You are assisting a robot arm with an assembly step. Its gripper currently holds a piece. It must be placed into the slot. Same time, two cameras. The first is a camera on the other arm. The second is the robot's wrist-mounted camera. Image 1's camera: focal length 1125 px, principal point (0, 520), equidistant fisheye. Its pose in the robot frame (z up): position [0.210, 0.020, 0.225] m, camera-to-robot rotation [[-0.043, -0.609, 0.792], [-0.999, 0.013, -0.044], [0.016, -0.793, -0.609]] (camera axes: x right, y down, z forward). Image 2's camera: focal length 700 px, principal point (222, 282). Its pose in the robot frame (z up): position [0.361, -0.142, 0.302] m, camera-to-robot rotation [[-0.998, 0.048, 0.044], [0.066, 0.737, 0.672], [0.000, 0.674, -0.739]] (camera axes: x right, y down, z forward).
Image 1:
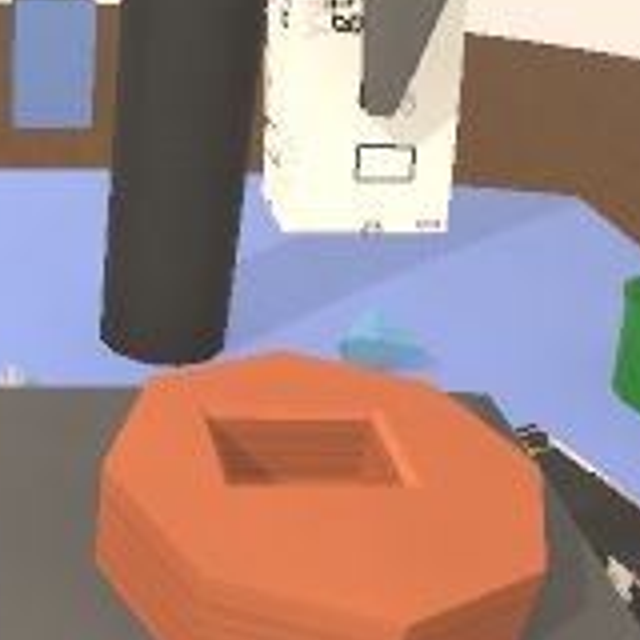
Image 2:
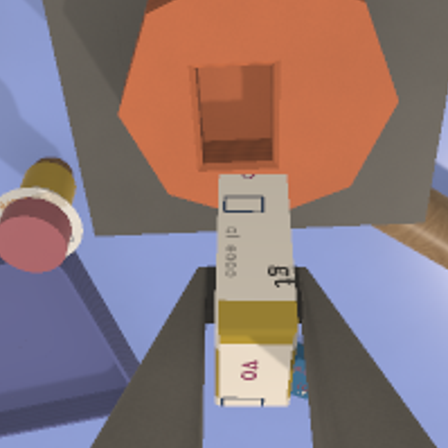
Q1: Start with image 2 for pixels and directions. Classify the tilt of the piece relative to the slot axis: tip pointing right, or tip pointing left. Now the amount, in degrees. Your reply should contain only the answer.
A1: 1 deg right

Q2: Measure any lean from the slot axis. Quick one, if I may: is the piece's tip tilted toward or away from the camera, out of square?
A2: Toward

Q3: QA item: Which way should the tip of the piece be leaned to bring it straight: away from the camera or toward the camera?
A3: The tip should be leaned 5° away from the camera.

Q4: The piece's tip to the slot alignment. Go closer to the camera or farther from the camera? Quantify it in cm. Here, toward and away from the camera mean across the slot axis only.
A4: 0.11 cm closer

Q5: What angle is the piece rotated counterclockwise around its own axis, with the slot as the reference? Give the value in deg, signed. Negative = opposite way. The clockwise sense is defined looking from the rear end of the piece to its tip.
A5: -3

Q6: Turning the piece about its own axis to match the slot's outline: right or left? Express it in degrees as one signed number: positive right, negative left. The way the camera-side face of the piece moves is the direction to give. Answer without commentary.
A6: -3

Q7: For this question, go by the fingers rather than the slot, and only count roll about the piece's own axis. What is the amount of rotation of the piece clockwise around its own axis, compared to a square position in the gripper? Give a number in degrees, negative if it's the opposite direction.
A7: 0

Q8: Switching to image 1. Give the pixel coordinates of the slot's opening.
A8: (309, 444)

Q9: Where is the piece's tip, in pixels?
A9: (351, 216)

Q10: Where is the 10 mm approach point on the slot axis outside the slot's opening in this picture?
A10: (319, 394)

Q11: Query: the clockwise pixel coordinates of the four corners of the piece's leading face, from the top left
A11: (268, 201), (410, 201), (437, 234), (286, 234)

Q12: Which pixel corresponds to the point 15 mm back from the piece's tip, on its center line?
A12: (358, 122)

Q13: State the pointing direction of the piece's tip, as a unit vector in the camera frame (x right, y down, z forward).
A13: [0.06, 0.80, 0.59]

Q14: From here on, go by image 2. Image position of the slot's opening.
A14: (236, 119)

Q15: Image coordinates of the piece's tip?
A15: (251, 213)

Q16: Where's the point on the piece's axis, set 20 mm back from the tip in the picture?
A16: (252, 273)

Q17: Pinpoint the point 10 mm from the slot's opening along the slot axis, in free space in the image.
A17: (236, 137)

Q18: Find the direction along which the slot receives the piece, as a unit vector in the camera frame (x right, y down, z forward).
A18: [0.00, -0.67, 0.74]

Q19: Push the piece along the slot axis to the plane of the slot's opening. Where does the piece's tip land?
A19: (246, 122)

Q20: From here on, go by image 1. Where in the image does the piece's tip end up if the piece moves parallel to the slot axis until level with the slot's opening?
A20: (307, 454)

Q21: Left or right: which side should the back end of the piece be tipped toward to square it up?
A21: Right
